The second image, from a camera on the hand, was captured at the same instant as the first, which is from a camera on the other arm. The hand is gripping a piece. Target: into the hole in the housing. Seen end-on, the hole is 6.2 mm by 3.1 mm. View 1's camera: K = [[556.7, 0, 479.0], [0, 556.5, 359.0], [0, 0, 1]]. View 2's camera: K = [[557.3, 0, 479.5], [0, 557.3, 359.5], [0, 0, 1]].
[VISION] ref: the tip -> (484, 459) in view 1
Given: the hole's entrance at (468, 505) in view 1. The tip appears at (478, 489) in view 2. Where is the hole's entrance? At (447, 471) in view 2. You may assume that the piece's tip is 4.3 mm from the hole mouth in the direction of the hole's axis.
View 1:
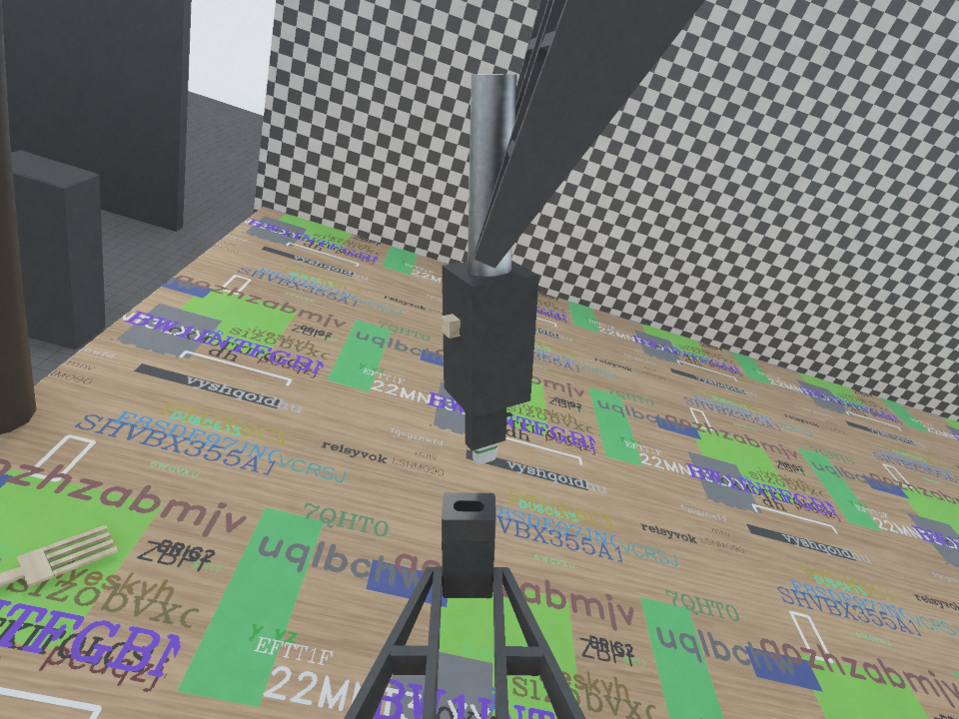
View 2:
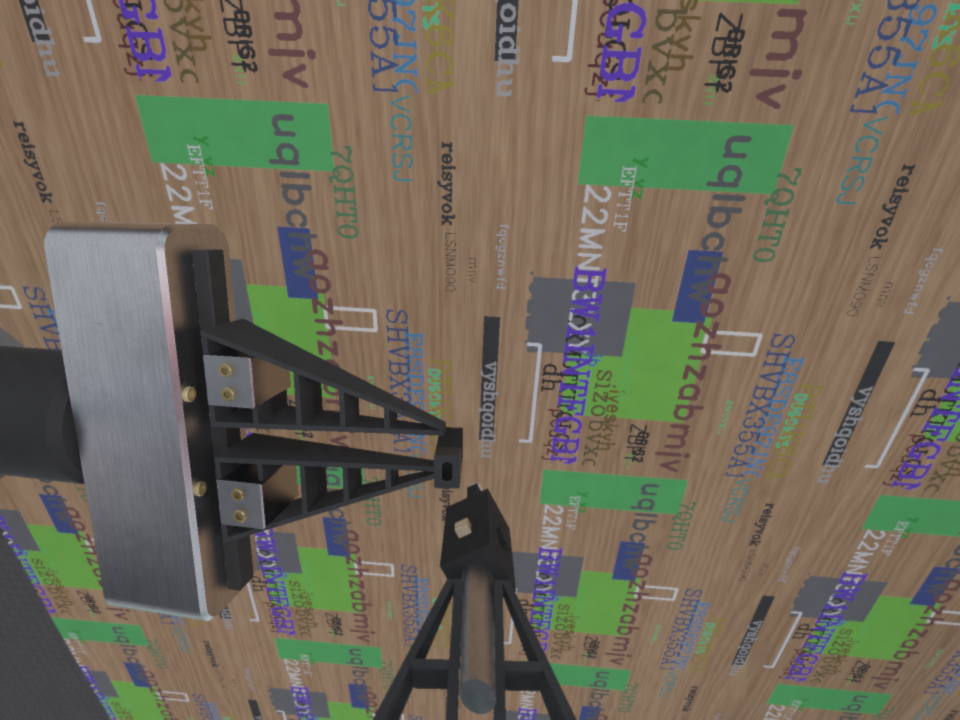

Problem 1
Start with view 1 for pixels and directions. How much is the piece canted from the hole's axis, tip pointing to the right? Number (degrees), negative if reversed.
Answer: 0
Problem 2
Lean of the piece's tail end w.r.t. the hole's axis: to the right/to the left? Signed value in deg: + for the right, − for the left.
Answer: 0
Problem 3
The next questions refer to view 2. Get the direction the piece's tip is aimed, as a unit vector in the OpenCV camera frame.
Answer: [0.00, -0.24, 0.97]
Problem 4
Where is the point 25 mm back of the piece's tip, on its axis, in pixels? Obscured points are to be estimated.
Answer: (478, 535)
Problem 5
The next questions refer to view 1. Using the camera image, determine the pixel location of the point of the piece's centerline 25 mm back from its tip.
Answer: (487, 358)
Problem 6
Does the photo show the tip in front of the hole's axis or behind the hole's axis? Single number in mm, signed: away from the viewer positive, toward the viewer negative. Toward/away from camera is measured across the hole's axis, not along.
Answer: 9.7
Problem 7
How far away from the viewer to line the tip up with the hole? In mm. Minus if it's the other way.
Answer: -9.7
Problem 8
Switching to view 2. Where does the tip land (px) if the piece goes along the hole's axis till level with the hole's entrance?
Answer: (478, 482)
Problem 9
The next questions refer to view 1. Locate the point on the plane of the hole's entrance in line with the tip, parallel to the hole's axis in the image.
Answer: (484, 475)
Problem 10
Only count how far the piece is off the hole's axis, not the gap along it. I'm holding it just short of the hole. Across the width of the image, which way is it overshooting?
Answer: To the right.
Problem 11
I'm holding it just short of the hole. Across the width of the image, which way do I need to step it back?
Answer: To the left.
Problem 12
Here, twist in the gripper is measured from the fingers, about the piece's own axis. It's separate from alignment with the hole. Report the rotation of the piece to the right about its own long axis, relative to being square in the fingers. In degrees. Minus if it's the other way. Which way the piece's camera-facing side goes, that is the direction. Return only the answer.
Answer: 28
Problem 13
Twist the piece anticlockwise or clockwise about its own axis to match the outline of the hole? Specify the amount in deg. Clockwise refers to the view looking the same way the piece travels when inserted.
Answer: 28° clockwise
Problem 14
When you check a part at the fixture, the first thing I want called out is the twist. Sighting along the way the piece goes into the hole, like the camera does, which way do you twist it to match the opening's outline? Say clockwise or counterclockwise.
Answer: clockwise
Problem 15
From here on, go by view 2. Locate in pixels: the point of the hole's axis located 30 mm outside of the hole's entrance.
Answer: (439, 524)
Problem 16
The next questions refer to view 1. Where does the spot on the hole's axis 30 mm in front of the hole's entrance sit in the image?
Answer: (470, 380)
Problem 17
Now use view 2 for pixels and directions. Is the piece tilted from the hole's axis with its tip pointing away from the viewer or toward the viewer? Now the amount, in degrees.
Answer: 0°
